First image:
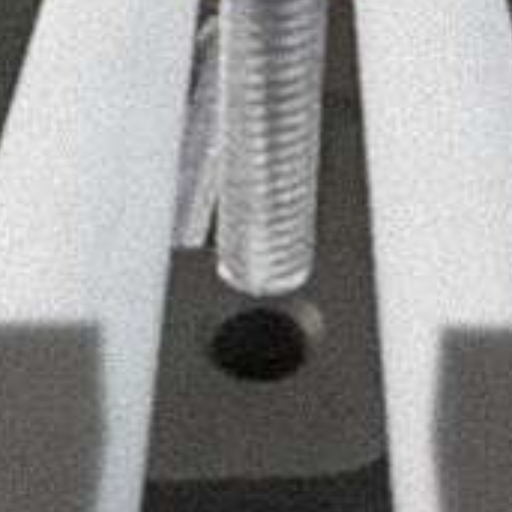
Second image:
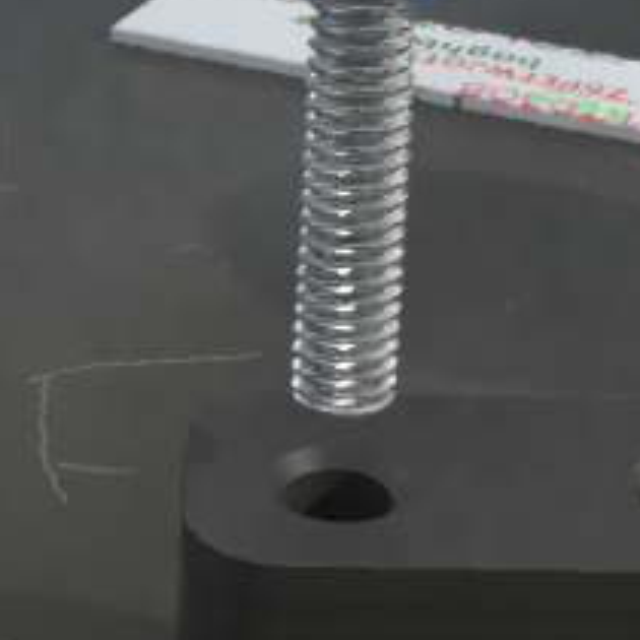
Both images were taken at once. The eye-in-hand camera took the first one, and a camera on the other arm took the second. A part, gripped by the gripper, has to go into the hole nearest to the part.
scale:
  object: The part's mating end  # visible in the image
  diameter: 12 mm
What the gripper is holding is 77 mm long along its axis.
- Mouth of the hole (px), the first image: [261, 333]
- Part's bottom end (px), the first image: [264, 262]
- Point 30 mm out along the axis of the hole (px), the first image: [264, 143]
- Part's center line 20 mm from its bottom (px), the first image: [268, 137]
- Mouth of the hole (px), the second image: [338, 483]
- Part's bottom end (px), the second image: [343, 395]
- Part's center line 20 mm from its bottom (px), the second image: [352, 232]
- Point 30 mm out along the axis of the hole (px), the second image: [356, 247]
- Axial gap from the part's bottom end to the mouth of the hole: 11.5 mm
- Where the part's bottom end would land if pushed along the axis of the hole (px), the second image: [336, 483]
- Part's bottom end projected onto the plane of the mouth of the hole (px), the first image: [263, 331]

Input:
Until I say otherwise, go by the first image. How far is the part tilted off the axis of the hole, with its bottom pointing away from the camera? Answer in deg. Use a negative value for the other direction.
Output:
3

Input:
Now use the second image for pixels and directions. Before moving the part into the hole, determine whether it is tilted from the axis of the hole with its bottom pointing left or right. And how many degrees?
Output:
1 degree right
